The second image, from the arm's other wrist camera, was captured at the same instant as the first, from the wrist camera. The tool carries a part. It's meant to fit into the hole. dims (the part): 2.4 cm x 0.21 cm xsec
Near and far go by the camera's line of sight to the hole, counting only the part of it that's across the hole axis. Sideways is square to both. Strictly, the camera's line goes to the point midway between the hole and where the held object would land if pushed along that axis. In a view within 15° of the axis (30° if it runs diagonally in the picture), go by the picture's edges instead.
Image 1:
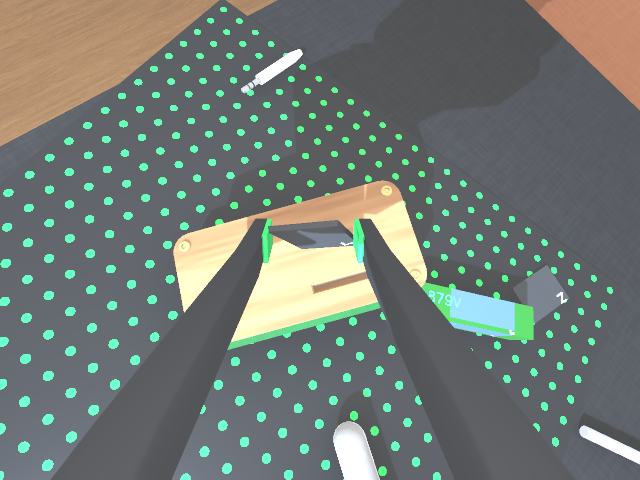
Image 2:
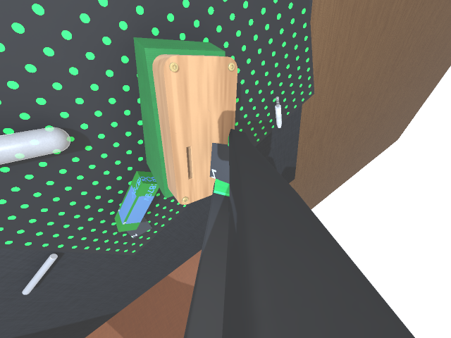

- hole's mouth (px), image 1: [342, 280]
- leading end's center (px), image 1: [330, 244]
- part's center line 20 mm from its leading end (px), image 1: [313, 234]
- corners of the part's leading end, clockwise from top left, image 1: [302, 244], [359, 240], [359, 245], [301, 249]
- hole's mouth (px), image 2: [190, 163]
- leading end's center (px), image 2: [212, 159]
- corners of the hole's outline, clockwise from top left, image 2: [186, 147], [191, 146], [192, 178], [189, 179]
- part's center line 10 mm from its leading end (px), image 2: [220, 161]
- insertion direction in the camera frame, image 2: [-0.57, -0.41, 0.71]
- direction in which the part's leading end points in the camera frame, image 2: [-0.62, -0.15, 0.77]
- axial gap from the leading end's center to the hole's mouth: 4.7 mm
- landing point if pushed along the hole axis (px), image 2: [208, 157]
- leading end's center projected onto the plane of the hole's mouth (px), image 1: [330, 247]

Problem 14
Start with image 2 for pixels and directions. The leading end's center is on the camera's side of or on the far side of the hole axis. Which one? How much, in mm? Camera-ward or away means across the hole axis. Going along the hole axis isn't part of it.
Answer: 8.7 mm to the far side

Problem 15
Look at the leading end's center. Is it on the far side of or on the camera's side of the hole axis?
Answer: far side

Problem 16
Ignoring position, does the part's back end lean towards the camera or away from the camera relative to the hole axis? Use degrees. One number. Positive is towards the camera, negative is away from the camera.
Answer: 9

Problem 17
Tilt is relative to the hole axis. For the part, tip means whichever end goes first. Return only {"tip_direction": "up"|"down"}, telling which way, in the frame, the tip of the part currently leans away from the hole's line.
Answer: {"tip_direction": "down"}

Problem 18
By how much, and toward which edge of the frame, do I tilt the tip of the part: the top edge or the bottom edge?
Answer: 13° toward the top edge

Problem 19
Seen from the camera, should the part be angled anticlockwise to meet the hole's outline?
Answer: Yes

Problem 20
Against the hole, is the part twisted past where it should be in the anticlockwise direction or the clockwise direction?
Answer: clockwise
